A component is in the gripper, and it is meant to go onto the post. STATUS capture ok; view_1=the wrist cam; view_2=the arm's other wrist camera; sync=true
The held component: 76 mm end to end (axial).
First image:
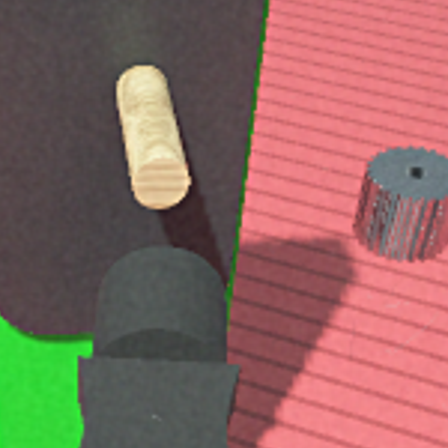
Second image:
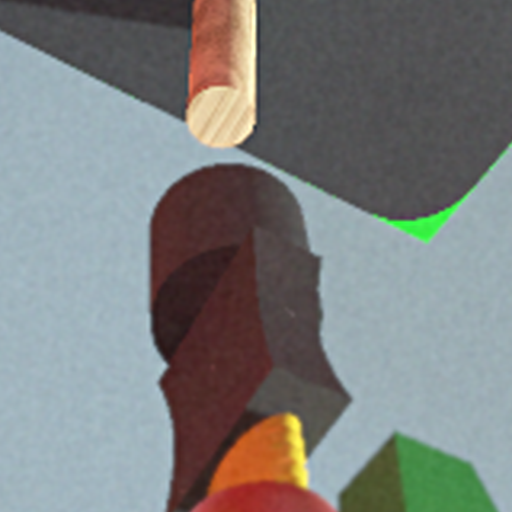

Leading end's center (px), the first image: (161, 299)
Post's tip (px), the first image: (161, 183)
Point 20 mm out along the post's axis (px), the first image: (177, 261)
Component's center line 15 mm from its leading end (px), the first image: (158, 371)
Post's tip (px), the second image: (220, 117)
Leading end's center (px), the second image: (226, 235)
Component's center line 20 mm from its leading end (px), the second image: (238, 337)
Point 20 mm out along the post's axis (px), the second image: (217, 213)
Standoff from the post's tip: 28.0 mm
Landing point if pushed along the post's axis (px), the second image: (230, 97)
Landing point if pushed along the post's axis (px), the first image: (140, 186)

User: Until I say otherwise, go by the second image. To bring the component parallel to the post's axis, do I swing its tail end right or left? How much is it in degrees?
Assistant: Left, 4°

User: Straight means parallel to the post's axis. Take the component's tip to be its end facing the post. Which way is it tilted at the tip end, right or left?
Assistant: left

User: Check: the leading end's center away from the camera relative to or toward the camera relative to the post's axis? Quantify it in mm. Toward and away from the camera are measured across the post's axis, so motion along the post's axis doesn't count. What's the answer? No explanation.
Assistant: Toward, 2.9 mm

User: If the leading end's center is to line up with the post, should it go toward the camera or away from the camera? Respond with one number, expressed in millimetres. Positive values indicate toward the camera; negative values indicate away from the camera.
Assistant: -2.9

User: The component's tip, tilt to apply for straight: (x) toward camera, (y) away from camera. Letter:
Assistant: x

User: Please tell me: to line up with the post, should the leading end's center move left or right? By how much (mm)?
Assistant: Left, 1.1 mm

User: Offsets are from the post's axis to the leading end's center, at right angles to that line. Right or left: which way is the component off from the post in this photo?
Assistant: It's off to the right.
